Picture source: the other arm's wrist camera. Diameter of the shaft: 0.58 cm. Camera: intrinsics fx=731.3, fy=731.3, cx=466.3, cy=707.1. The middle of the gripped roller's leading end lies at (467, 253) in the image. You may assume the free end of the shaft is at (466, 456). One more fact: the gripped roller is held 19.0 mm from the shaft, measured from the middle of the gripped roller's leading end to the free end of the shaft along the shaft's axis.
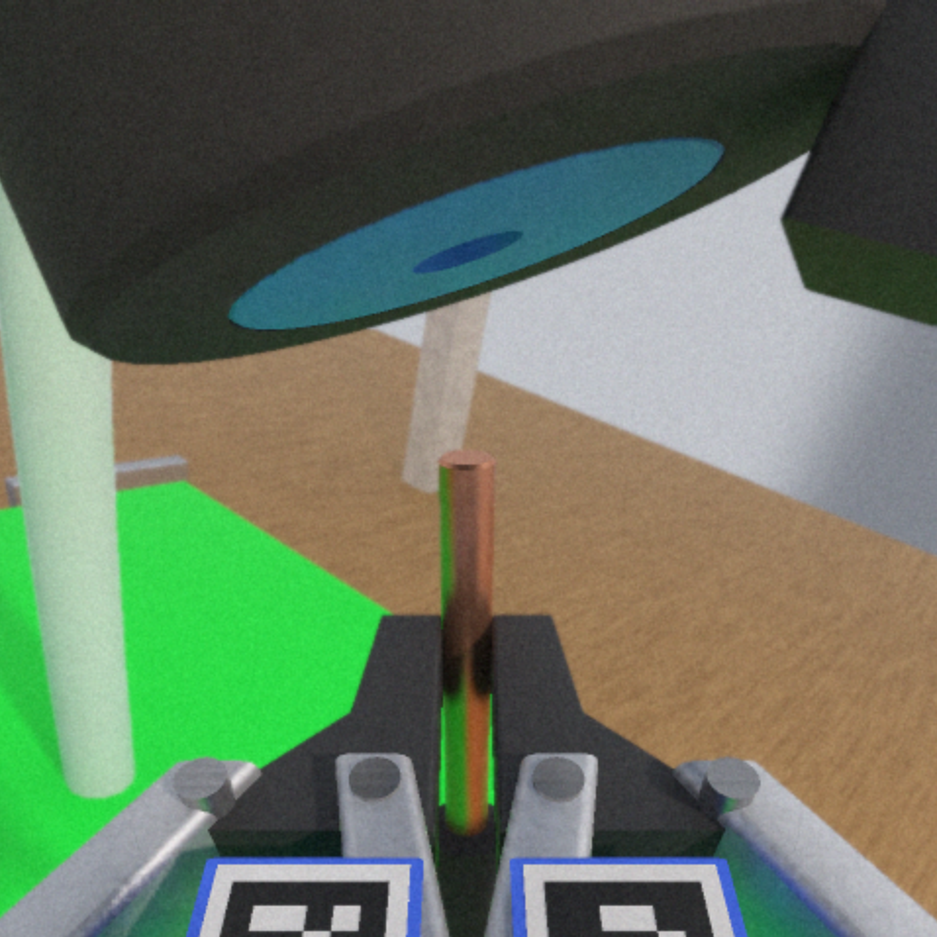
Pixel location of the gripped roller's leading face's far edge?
(482, 295)
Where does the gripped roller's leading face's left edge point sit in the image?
(118, 367)
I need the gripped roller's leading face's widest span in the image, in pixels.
885 px
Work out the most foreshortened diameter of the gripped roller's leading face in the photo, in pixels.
173 px
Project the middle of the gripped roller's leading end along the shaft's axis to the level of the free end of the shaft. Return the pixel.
(467, 559)
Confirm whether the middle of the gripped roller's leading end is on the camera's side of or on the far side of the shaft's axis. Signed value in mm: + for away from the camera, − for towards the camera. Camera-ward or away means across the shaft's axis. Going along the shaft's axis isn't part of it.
-24.3
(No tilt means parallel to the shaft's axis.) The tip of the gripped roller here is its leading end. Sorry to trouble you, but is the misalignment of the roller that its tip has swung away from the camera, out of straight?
No
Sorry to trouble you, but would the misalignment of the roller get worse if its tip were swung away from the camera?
No
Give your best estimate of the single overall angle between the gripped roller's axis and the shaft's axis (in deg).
20°
